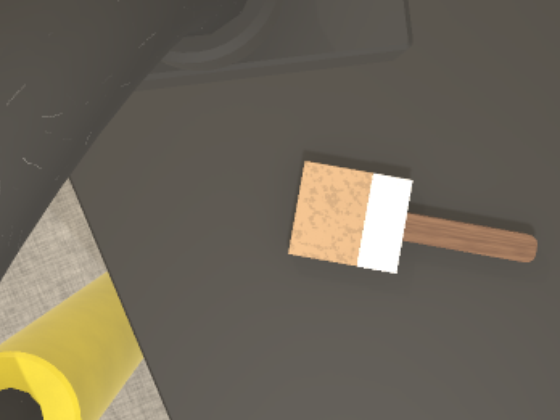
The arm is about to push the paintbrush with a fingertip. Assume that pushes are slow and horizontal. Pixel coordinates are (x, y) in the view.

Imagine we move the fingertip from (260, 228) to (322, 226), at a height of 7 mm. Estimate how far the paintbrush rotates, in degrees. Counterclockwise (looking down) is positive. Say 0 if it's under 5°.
0
